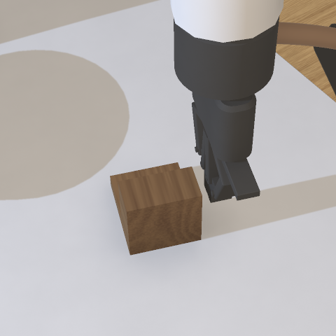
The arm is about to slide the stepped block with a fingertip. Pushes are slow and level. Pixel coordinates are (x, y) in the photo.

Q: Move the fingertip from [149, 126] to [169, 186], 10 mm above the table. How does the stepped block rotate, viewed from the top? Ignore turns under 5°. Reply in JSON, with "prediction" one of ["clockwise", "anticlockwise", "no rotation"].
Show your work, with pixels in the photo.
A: In the photo, it goes mostly down.
The center of mass is at [158, 206]. Projected to the push's height, it's at [158, 216].
The push's line passes right of the center of mass.
Pushing down, right of the center of mass, turns it clockwise.
Answer: {"prediction": "clockwise"}
